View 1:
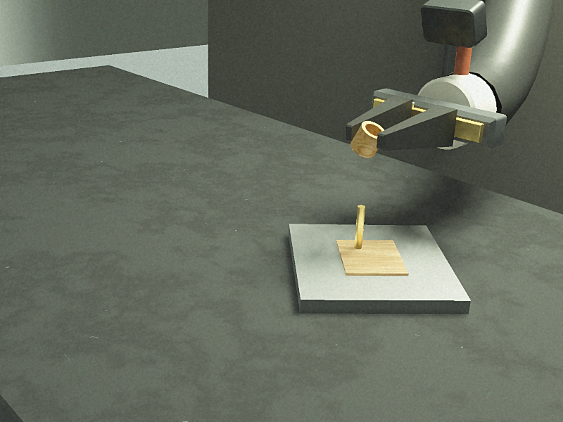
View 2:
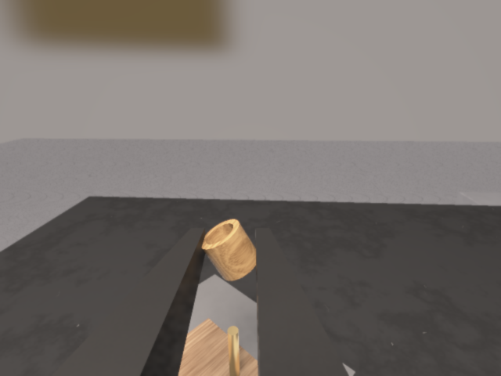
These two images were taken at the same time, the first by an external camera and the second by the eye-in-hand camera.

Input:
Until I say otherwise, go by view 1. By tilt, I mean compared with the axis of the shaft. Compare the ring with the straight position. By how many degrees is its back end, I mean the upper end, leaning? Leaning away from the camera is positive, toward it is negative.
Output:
-17.4°
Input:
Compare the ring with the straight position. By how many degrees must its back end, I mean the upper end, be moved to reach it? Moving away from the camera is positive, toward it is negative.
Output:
+17.4°
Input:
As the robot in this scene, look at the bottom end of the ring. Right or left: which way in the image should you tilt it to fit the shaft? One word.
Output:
right
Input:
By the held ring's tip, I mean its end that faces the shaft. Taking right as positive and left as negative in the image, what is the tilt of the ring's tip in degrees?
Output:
-22.5°
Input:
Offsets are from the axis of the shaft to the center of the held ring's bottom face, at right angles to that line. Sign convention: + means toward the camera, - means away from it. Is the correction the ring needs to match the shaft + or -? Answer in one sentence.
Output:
The correction is +.
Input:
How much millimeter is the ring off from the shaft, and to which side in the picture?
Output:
3 mm to the left
